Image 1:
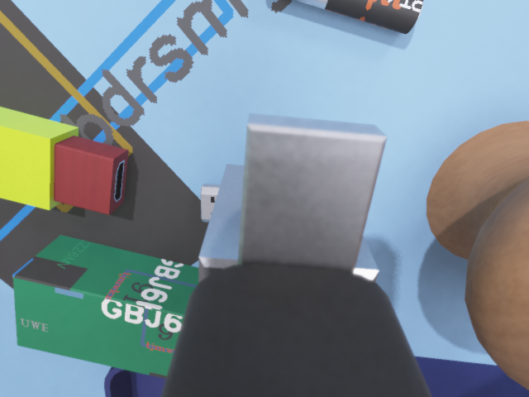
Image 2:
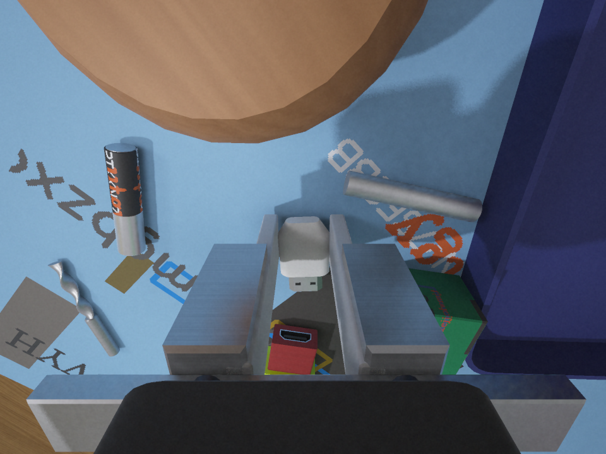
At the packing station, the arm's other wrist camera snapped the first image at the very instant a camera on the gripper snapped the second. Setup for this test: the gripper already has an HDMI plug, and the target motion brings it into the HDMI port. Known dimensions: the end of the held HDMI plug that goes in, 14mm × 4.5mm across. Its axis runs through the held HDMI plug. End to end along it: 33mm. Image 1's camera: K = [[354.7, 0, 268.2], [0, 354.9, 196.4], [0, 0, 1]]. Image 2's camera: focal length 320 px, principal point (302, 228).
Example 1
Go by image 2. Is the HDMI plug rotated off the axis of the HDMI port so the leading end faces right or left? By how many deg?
right, 12°
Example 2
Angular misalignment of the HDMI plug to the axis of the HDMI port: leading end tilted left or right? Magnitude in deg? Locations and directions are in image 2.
right, 12°
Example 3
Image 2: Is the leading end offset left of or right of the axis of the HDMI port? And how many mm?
right, 0.1 mm
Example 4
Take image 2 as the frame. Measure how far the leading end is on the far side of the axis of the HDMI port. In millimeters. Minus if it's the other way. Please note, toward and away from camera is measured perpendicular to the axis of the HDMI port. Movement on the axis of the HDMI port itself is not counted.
0.0
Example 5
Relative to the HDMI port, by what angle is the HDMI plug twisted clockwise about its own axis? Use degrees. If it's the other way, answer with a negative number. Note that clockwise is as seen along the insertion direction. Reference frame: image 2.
-2
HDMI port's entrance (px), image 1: (118, 182)
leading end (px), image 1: (202, 203)
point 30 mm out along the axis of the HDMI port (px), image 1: (202, 203)
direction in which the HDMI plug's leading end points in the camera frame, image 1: [-1.00, -0.06, 0.02]
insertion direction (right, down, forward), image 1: [-0.97, -0.25, -0.05]
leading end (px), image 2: (305, 288)
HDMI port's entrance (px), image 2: (295, 336)
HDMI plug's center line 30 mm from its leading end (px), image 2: (302, 227)
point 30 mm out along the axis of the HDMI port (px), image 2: (305, 288)
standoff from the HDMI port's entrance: 30.1 mm
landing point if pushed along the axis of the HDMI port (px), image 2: (295, 336)
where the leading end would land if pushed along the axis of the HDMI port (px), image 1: (118, 182)
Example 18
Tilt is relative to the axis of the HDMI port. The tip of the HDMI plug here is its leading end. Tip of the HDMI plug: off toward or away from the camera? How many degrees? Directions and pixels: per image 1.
Away, 5°
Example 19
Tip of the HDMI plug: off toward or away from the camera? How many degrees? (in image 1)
Away, 5°
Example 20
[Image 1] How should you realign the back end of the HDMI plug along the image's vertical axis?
Tilt it down
